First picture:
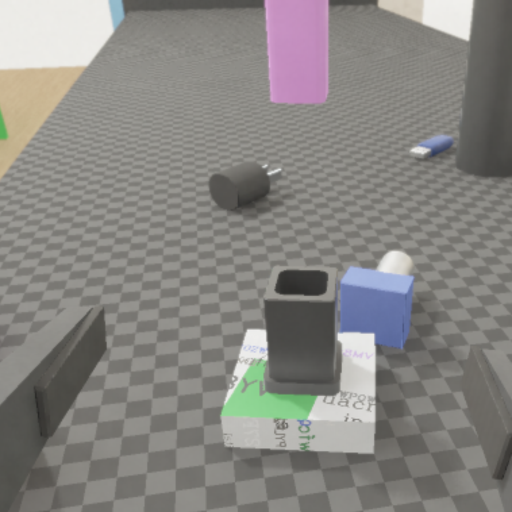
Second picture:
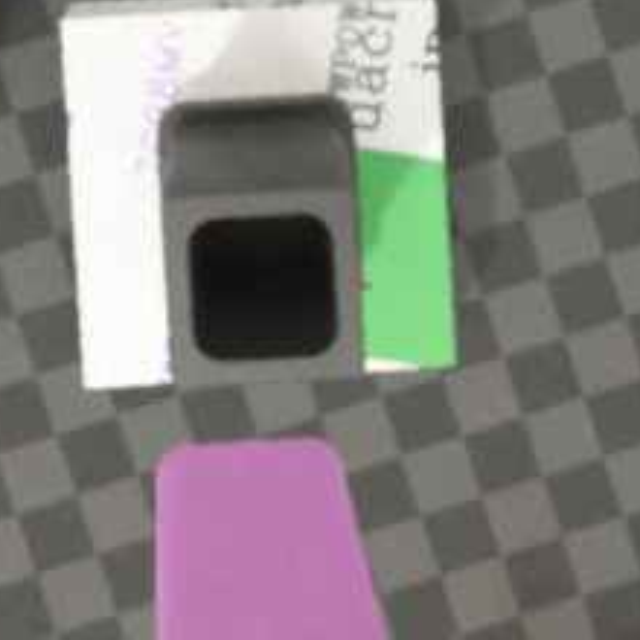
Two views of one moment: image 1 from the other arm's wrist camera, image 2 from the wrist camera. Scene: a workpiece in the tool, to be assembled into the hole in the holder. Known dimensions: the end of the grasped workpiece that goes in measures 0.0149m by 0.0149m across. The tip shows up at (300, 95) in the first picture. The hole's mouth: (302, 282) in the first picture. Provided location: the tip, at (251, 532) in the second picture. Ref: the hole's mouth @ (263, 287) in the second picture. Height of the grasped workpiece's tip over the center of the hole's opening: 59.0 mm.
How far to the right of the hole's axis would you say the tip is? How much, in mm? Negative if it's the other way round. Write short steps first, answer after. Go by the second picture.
Tip at (251, 532), hole at (263, 287)
Gap along the axis ≈ 59.0 mm
Pushed straight in, it lands at (247, 281)
Its miss has a component of 15.3 px to the left
Scale that way ≈ 8.64 px/mm
Offset = 15.3 / 8.64 = 1.8 mm
Answer: -1.8
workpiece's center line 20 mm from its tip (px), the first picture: (298, 15)
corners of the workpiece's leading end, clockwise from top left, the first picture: (277, 87), (329, 88), (324, 103), (269, 102)
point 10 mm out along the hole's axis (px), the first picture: (301, 255)
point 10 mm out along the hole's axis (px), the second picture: (264, 319)
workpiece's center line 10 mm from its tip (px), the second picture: (259, 597)
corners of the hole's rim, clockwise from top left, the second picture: (185, 219), (332, 210), (340, 355), (194, 364)
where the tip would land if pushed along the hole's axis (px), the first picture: (305, 279)

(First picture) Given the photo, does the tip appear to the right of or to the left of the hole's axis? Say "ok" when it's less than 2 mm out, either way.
ok

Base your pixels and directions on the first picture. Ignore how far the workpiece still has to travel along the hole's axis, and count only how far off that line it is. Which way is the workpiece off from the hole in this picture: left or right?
right
